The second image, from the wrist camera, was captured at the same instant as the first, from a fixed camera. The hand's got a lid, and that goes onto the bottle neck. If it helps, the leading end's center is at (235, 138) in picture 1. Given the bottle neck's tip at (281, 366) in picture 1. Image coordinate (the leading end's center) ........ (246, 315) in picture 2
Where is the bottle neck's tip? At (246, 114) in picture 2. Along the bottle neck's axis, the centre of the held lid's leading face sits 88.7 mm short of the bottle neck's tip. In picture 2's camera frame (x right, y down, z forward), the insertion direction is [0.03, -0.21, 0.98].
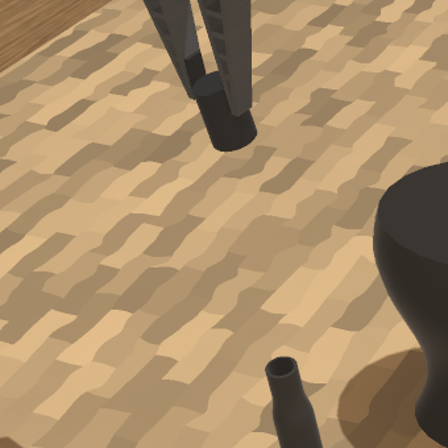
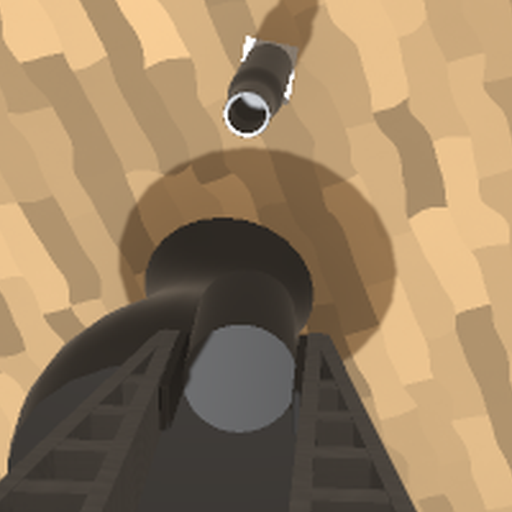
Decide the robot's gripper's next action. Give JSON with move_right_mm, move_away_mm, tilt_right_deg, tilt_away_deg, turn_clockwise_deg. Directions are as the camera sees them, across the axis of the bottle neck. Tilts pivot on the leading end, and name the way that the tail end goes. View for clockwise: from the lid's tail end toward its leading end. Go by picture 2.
{"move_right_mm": -12.4, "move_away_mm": -8.0, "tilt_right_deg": -3, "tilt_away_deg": 4, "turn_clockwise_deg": 0}

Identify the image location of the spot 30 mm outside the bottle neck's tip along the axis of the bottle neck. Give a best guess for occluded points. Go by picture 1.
(264, 301)

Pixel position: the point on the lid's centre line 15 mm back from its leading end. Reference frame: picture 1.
(221, 101)

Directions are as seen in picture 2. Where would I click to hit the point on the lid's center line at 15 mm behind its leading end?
(242, 355)

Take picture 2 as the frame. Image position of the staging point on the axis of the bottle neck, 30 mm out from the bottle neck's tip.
(232, 147)

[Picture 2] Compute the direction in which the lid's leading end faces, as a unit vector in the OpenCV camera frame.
[-0.04, -0.15, 0.99]

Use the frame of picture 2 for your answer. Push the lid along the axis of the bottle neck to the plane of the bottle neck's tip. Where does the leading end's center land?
(284, 159)

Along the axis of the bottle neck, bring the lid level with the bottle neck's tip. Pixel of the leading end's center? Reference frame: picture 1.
(285, 339)

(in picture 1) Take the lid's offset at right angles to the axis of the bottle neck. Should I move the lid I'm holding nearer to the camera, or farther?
I should move it nearer.

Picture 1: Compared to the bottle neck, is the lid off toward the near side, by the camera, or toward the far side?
Toward the far side, 14.2 mm.

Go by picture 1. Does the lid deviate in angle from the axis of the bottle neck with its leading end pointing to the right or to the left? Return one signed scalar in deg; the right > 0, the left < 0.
5.0

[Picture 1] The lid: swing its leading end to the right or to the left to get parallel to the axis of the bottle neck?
left
